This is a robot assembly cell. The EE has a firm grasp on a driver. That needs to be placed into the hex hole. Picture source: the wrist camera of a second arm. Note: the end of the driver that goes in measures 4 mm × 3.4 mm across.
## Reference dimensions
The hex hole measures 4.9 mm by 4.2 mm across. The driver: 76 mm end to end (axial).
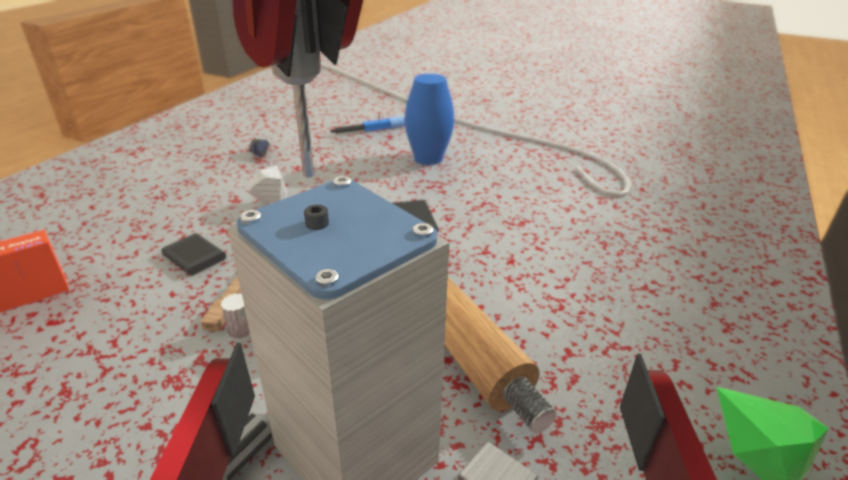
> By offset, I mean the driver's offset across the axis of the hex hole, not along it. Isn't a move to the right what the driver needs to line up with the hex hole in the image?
Yes
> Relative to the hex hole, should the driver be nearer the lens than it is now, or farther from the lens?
Nearer
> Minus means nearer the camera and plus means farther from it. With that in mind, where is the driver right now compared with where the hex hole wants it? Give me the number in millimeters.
+6 mm
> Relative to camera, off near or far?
Far
